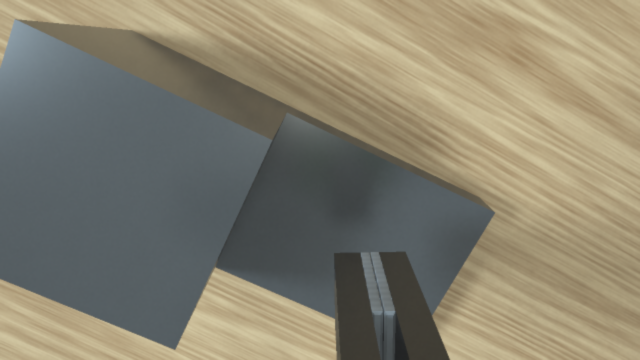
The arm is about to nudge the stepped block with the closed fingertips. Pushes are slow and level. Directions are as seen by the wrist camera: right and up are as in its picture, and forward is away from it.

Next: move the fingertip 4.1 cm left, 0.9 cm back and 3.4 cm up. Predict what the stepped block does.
It slides, and turns counterclockwise by about 25° (seen from above).
